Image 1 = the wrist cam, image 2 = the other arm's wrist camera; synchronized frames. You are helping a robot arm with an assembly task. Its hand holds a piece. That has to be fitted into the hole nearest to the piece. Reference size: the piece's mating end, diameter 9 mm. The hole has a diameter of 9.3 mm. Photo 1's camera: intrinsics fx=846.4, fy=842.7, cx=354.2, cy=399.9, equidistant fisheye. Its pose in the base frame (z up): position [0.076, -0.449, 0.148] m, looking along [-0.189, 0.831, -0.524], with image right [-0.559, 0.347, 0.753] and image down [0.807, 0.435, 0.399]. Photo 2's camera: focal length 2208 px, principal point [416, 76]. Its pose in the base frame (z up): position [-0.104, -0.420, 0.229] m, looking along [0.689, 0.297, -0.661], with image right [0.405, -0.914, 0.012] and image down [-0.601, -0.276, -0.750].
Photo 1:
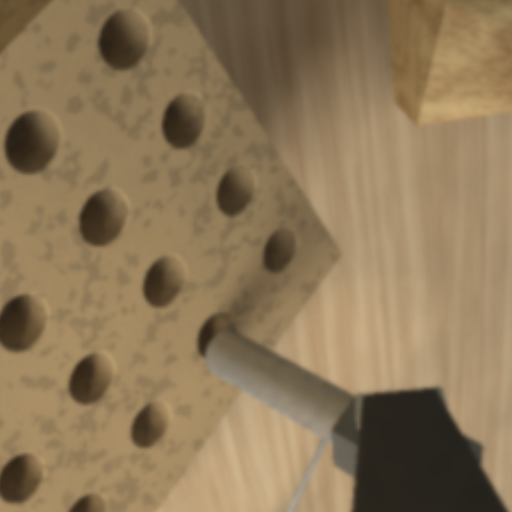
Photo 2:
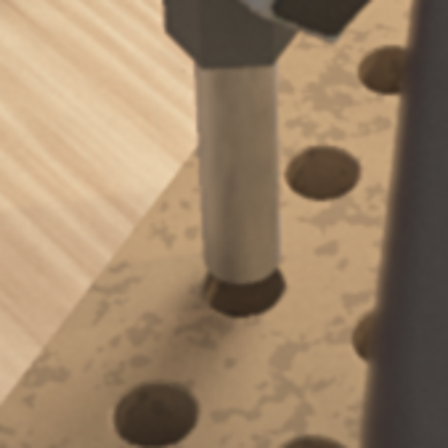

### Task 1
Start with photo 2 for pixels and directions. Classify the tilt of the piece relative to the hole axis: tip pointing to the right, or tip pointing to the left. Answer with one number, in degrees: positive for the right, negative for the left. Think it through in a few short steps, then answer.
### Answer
Tip at [242, 259]
30 mm back along its center line: [235, 63]
If it were straight, that would be at [231, 65]
The difference has a component of 4.8 px to the right
At about 9.35 px/mm, that's 4.8 / 9.35 = 0.5 mm
Its tail end leans asin(0.5 / 30) = 1° that way, so its tip points to the left
Answer: -1
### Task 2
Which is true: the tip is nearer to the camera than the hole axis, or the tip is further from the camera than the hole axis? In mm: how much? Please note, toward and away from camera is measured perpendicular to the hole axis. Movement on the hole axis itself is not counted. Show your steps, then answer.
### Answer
Photo 2: tip at [242, 259], hole at [243, 286]
Photo 1: tip at [221, 350], hole at [217, 335]
Let g be the gap along the axis, d the offset away from photo 2's camera, and s the offset to the right in photo 2
s ≈ 0.1 mm
In photo 2 it looks 3.1 mm out along the axis: 0.69 g + 0.73 d = 3.1
In photo 1 it looks 2.1 mm across the axis (down is positive): 0.95 d + 0.3 s = 2.1
Solving: g = 2.2 mm, d = 2.2 mm
Answer: Further, 2.2 mm
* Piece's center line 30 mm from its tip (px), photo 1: [337, 416]
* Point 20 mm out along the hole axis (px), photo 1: [291, 375]
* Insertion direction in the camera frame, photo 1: [-0.75, -0.40, 0.52]
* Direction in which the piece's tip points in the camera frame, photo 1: [-0.74, -0.41, 0.54]
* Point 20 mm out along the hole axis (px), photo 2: [235, 161]
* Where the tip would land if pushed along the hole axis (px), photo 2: [242, 273]
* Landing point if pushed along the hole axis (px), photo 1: [213, 345]
